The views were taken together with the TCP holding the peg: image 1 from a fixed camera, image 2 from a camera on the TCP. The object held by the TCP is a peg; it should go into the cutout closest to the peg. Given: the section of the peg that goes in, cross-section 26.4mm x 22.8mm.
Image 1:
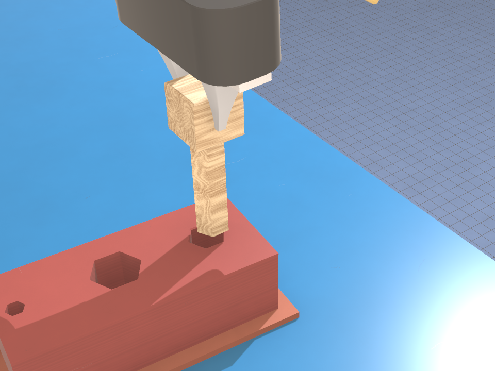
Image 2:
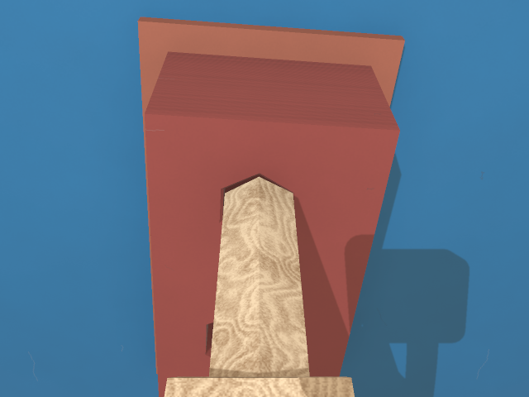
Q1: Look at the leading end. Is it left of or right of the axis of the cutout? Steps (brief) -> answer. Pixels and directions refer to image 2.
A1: Leading end at [258, 207], cutout at [256, 208]
Gap along the axis ≈ 6.3 mm
Pushed straight in, it lands at [258, 196]
Its miss has a component of 2.4 px right
Scale that way ≈ 2.81 px/mm
Offset = 2.4 / 2.81 = 0.9 mm
So: Right
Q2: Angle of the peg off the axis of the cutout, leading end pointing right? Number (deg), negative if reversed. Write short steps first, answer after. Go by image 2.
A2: Leading end at [258, 207]
50 mm back along its center line: [259, 316]
If it were straight, that would be at [259, 316]
The difference has a component of 0.1 px left
At about 3.71 px/mm, that's 0.1 / 3.71 = 0.0 mm
Its tail end leans asin(0.0 / 50) = 0° that way
So: 0
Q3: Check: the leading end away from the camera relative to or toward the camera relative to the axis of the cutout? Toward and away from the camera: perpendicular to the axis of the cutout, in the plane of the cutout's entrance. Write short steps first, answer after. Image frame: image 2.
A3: Image 2: leading end at [258, 207], cutout at [256, 208]
Image 1: leading end at [212, 226], cutout at [206, 235]
Let g be the gap along the axis, d the offset away from image 2's camera, and s the offset to the right in image 2
s ≈ 0.9 mm
In image 2 it looks -0.4 mm out along the axis: 0.59 g + 0.81 d = -0.4
In image 1 it looks 5.9 mm out along the axis: 0.76 g - 0.31 d - 0.57 s = 5.9
Solving: g = 6.4 mm, d = -5.1 mm
So: Toward
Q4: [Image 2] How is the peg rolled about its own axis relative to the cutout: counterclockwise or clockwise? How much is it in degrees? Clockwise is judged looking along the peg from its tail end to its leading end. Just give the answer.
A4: Counterclockwise, 4°
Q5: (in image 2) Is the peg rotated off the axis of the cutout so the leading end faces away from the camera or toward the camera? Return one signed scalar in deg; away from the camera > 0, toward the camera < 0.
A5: 0
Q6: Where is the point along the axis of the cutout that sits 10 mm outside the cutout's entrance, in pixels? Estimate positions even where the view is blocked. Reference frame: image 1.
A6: [205, 224]
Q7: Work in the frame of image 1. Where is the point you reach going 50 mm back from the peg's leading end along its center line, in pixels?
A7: [208, 171]
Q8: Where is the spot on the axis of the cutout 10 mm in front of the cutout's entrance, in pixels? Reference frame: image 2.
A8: [256, 225]
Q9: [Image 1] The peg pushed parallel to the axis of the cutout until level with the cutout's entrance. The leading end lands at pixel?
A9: [213, 233]
